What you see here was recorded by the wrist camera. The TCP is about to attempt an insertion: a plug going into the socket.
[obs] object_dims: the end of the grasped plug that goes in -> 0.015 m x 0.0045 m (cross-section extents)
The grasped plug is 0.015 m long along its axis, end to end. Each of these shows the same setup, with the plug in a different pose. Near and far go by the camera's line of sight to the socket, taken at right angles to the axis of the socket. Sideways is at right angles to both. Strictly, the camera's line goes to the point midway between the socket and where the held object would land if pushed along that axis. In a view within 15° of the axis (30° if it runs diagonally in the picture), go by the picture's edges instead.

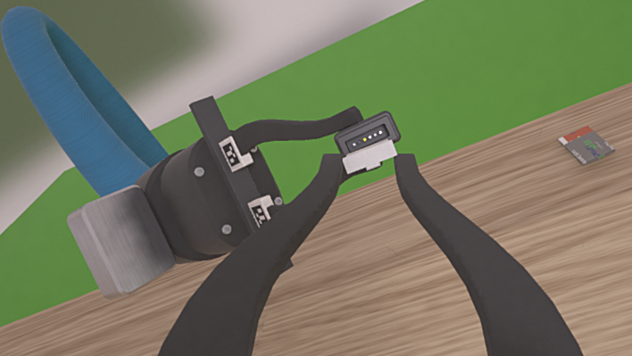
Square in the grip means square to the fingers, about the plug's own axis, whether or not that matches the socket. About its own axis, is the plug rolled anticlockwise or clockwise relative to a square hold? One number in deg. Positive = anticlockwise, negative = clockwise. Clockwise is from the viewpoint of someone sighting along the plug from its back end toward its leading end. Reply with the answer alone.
21
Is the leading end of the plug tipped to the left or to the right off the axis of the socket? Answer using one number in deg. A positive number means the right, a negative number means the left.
0
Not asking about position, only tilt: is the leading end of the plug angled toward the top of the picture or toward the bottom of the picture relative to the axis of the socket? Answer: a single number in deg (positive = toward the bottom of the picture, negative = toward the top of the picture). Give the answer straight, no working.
0
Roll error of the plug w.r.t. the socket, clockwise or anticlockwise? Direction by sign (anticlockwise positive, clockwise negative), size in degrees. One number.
-4
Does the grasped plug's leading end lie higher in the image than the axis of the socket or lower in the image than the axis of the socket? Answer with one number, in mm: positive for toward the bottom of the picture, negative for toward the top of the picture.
4.7
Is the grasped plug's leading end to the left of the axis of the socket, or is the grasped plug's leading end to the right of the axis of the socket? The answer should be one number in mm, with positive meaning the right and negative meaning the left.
0.7
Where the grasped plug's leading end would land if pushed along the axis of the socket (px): [369, 152]
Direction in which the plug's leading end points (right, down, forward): [0.02, -0.04, 1.00]

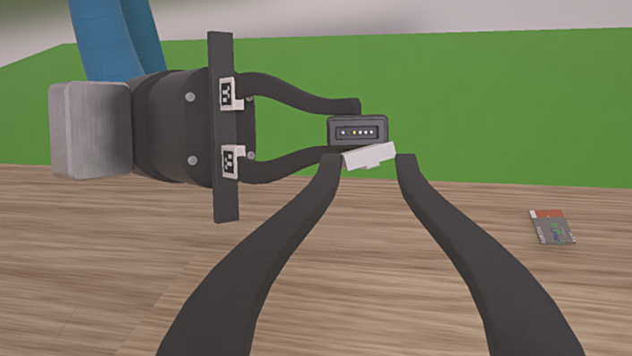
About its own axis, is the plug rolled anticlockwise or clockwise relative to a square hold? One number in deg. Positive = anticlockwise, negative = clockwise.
15
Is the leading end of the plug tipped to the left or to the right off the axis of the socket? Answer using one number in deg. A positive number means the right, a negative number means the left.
-17
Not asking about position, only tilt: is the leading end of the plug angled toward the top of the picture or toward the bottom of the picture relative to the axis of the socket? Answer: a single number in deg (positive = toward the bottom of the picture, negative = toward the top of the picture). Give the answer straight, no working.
5
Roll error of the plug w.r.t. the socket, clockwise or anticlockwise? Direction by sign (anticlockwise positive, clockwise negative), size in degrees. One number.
13
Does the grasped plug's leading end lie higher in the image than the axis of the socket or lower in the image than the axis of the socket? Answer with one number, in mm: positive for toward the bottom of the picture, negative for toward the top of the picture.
7.6
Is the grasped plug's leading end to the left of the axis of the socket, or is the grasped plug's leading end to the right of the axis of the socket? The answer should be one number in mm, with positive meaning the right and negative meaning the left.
0.2
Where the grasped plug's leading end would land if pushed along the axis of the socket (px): [357, 154]
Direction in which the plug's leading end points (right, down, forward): [-0.28, 0.04, 0.96]

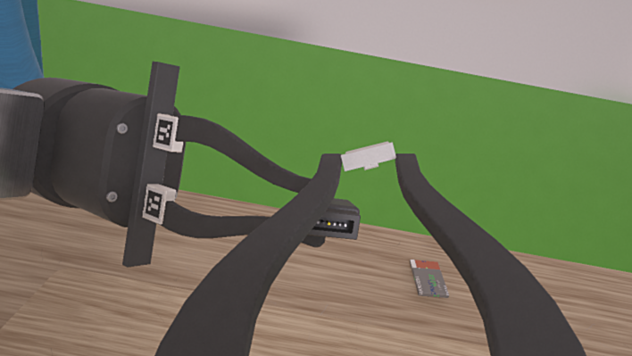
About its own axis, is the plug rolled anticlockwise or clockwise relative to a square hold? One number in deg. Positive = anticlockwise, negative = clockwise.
14
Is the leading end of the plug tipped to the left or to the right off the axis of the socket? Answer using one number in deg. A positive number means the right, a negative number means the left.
14
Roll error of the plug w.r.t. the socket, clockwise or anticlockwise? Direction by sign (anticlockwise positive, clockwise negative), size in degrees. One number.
23
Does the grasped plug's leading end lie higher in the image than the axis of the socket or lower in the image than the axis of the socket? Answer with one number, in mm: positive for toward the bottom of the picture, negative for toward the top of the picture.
-26.3
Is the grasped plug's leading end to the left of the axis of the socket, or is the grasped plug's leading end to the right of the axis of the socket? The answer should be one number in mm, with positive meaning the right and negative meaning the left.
10.7
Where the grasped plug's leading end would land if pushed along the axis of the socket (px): [362, 150]
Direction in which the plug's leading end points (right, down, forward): [0.02, -0.04, 1.00]

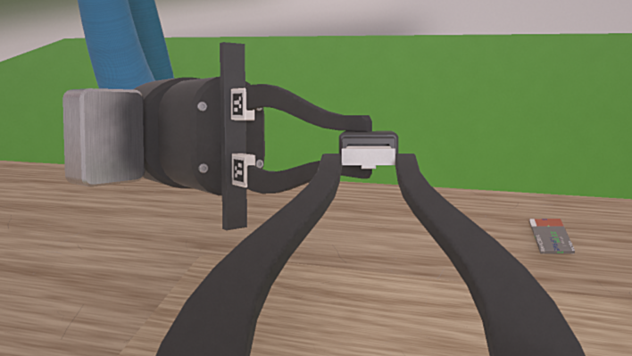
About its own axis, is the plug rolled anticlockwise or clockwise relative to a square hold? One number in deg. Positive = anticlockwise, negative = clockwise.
0
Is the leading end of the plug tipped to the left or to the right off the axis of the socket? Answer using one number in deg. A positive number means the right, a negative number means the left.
0
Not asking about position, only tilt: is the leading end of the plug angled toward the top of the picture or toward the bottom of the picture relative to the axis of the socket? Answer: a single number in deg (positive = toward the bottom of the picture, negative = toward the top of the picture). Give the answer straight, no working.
0
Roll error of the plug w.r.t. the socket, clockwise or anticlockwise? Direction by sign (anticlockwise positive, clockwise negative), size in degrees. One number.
0
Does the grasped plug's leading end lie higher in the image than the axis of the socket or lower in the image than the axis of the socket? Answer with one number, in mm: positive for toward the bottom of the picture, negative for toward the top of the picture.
0.0
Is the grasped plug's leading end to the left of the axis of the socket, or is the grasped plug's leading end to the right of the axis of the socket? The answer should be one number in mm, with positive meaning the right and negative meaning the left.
0.0
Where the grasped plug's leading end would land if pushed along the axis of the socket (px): [368, 150]
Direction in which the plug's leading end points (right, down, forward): [0.02, -0.04, 1.00]

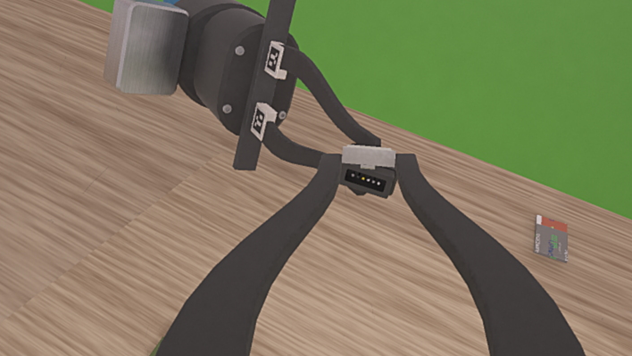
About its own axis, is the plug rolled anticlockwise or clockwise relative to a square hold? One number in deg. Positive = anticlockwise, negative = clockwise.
-5
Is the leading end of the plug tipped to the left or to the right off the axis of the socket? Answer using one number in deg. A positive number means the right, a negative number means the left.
-3
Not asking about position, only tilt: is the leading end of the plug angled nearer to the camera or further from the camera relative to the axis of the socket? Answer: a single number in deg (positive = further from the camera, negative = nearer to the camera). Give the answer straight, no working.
12
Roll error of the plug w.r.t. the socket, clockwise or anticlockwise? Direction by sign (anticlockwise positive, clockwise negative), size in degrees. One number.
12
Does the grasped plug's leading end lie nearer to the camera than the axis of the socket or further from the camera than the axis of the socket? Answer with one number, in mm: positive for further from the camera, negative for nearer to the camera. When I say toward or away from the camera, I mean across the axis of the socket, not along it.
-13.9
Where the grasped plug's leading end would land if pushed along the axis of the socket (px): [373, 144]
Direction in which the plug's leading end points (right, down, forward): [0.02, -0.04, 1.00]

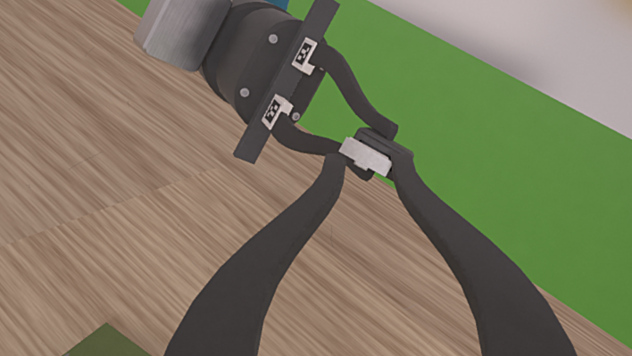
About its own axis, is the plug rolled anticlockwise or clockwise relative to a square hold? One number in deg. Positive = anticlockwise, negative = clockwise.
-29
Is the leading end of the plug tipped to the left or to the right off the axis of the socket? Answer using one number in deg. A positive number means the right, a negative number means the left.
-9
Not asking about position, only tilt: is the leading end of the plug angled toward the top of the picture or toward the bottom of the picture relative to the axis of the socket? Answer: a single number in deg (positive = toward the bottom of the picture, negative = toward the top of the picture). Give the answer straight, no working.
-2
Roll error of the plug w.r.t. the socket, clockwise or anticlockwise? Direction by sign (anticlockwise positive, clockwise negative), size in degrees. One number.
0
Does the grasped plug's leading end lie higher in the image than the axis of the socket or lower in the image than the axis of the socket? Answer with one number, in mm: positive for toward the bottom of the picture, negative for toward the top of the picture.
-1.2
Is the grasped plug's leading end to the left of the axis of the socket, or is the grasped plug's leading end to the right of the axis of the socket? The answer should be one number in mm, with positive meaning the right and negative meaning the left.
-2.2
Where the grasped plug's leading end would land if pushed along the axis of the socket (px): [369, 152]
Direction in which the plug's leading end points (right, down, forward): [0.02, -0.04, 1.00]

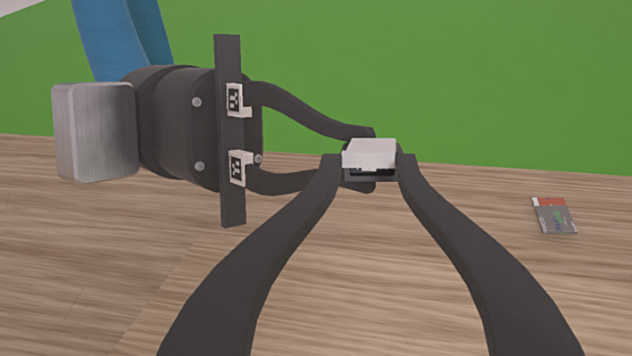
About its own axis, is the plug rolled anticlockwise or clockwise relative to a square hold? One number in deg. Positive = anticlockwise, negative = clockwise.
2
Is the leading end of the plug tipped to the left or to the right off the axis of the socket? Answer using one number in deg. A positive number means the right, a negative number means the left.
7
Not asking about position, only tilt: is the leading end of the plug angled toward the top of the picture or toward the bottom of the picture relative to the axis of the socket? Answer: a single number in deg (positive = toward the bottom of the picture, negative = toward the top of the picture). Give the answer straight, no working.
-11
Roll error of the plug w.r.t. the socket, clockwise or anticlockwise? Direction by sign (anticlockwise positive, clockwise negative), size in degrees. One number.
1
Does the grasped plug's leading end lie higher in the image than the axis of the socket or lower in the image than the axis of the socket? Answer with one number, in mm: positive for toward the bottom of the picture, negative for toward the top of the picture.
-8.8
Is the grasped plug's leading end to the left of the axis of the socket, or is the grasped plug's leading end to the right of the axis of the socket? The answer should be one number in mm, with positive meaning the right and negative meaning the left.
0.6
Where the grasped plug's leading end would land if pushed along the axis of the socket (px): [373, 143]
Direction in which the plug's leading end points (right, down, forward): [0.14, -0.30, 0.94]

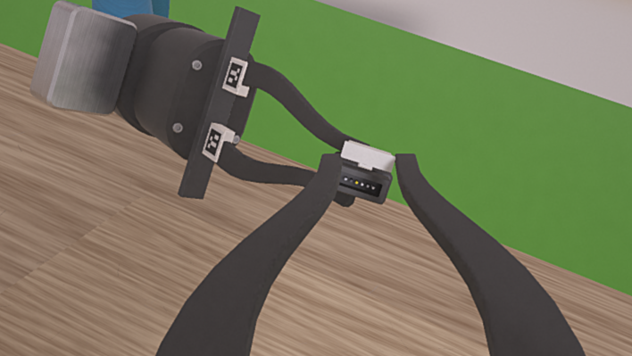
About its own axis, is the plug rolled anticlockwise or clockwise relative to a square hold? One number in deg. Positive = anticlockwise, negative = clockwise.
-18
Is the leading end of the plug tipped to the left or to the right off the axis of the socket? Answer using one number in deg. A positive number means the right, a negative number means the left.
3
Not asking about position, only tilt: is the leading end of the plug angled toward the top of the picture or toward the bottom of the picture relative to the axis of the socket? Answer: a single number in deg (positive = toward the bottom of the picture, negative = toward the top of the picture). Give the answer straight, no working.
2
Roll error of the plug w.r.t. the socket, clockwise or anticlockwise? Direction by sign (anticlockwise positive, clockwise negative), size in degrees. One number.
1
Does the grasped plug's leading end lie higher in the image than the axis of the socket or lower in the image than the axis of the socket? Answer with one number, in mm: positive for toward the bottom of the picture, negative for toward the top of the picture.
-10.9
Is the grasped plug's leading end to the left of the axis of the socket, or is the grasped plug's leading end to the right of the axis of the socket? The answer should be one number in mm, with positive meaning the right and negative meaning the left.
2.9
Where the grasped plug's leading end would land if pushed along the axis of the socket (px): [368, 152]
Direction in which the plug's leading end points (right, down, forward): [0.02, -0.04, 1.00]
